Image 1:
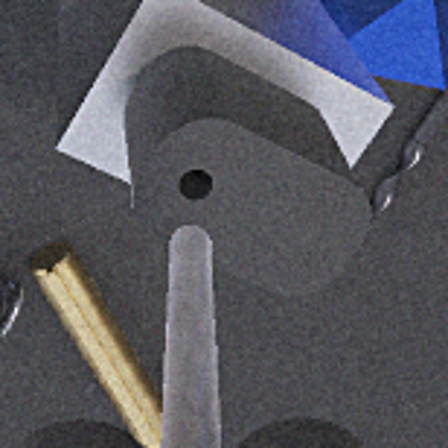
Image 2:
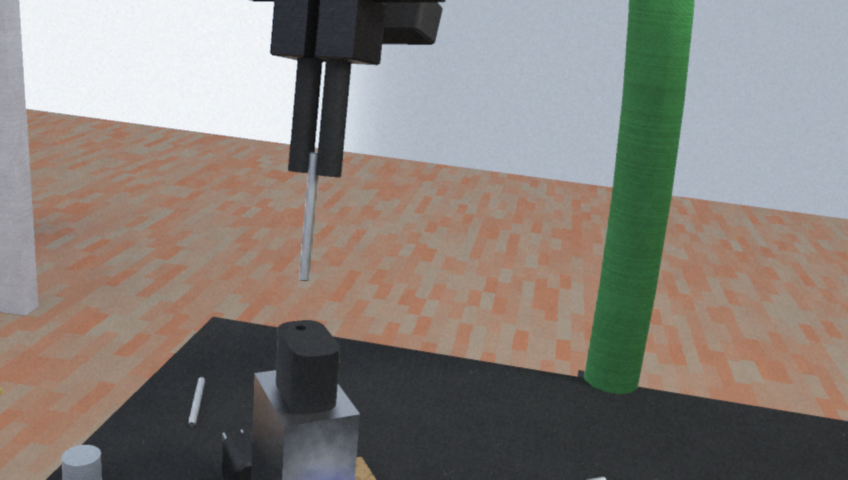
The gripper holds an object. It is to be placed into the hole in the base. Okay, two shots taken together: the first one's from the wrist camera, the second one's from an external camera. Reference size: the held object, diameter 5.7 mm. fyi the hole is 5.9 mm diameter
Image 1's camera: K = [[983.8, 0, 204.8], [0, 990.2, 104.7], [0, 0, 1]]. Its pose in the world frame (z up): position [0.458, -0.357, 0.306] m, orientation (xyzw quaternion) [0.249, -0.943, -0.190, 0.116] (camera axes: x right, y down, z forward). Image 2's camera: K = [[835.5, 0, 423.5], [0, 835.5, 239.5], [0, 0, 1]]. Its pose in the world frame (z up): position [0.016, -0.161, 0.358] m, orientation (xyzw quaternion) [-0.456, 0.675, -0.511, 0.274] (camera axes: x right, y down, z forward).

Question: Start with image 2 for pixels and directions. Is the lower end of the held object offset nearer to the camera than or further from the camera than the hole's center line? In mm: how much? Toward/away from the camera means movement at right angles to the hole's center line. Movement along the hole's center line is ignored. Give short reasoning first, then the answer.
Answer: Image 2: tip at (304, 280), hole at (301, 327)
Image 1: tip at (190, 242), hole at (195, 185)
Let g be the gap along the axis, d the offset away from image 2's camera, and s the offset to the right in image 2
s ≈ 0.3 mm
In image 2 it looks 25.1 mm out along the axis: 0.9 g + 0.43 d = 25.1
In image 1 it looks 7.7 mm out along the axis: 0.5 g - 0.76 d - 0.41 s = 7.7
Solving: g = 25.0 mm, d = 6.1 mm
So: 6.1 mm further

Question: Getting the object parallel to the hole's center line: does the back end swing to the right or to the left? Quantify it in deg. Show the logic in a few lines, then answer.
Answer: Tip at (304, 280)
50 mm back along its center line: (312, 186)
If it were straight, that would be at (308, 190)
The difference has a component of 3.4 px to the right
At about 1.95 px/mm, that's 3.4 / 1.95 = 1.7 mm
Its back end leans asin(1.7 / 50) = 2° that way, so its tip points to the left
So: 2 deg left

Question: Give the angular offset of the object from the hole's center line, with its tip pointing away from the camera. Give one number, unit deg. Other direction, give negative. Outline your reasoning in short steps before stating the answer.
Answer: If it were straight, the object would be seen about 68° from end-on
It's seen about 80° from end-on
Its back end leans 80 - 68 = 12° further from the camera, so its tip points nearer to the camera
So: -12
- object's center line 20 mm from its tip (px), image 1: (190, 303)
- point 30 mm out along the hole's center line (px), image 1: (220, 289)
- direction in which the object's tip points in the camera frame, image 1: [-0.02, -0.24, 0.97]
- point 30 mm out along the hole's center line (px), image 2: (303, 275)
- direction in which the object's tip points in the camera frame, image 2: [-0.10, 0.99, 0.12]
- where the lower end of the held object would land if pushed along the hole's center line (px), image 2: (301, 323)
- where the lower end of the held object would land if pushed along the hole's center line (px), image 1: (173, 160)

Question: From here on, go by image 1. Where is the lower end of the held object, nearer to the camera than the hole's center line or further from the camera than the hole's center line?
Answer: nearer
